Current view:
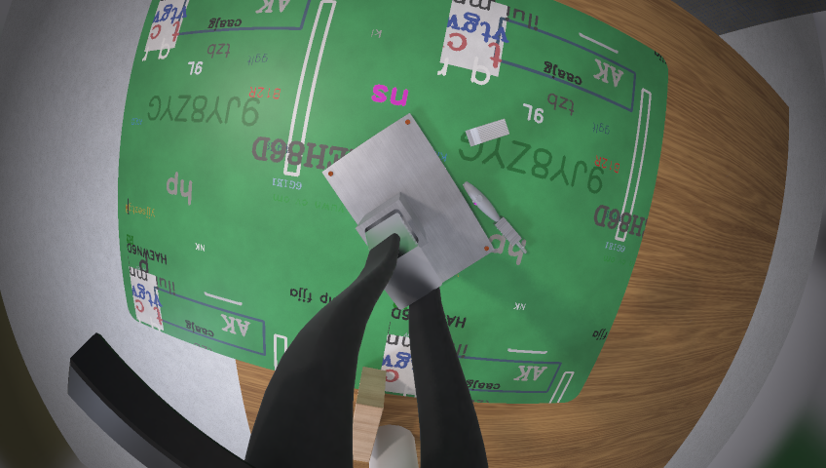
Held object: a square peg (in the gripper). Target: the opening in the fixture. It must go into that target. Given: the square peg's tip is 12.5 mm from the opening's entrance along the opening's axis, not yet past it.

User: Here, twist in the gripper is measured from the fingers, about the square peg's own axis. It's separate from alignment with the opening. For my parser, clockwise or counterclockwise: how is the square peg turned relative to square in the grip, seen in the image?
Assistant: clockwise

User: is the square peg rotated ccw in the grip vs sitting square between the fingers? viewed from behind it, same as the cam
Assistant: no
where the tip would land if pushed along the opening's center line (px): [392, 233]
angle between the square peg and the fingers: 13°
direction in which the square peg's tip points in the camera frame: [-0.21, -0.32, 0.92]
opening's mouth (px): [391, 235]
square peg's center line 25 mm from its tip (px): [397, 253]

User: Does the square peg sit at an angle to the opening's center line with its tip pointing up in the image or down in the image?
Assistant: up

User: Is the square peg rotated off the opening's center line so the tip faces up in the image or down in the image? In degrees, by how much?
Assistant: 6° up
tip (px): [391, 238]

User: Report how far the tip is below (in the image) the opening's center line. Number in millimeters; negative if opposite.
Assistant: -1.6

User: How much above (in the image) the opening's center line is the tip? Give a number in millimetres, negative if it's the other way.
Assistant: 1.6
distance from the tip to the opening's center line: 1.6 mm
